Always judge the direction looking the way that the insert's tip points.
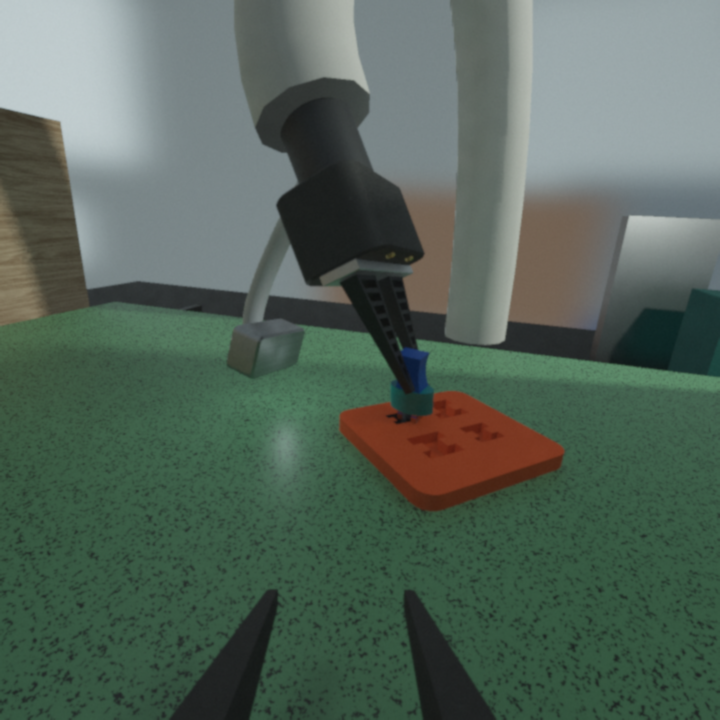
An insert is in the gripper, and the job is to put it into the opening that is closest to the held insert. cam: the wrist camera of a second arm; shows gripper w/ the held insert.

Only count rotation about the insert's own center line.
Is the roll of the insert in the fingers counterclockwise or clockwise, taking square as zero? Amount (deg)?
Clockwise, 8°
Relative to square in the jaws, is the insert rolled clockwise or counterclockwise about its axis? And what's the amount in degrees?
Clockwise, 8°
